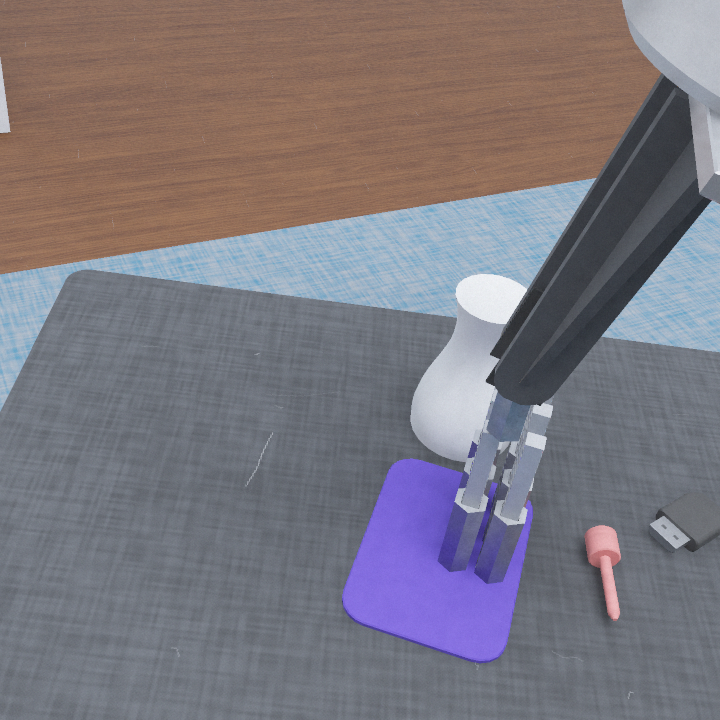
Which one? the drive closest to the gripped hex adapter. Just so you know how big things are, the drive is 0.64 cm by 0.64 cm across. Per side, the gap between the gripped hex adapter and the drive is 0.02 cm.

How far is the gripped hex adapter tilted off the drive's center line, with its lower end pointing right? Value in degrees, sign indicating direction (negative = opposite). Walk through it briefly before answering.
Lower end at (504, 429)
10 mm back along its center line: (511, 408)
If it were straight, that would be at (511, 408)
The difference has a component of 0.0 px right
At about 3.15 px/mm, that's 0.0 / 3.15 = 0.0 mm
Its tail end leans asin(0.0 / 10) = 0° that way
So: 0
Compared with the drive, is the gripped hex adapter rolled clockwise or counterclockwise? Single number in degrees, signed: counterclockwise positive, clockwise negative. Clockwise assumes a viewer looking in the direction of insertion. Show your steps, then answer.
Across its lower end, its midline runs from (488, 423) to (520, 436)
Matched to the drive, that would run from (488, 425) to (521, 434)
So it's rolled about 6° clockwise
So: -6
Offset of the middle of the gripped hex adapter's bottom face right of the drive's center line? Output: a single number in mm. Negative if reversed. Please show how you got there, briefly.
Lower end at (504, 429), drive at (493, 428)
Gap along the axis ≈ 0.7 mm
Pushed straight on, it lands at (504, 431)
Its miss has a component of 11.0 px right
Scale that way ≈ 3.07 px/mm
Offset = 11.0 / 3.07 = 3.6 mm
So: 3.6
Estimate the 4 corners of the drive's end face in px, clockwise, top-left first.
(486, 419), (504, 424), (501, 437), (482, 431)
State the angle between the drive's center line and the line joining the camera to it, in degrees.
47 deg
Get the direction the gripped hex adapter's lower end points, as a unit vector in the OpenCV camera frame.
[-0.12, 0.75, 0.65]
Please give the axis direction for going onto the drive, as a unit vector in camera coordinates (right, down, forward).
[-0.12, 0.75, 0.65]
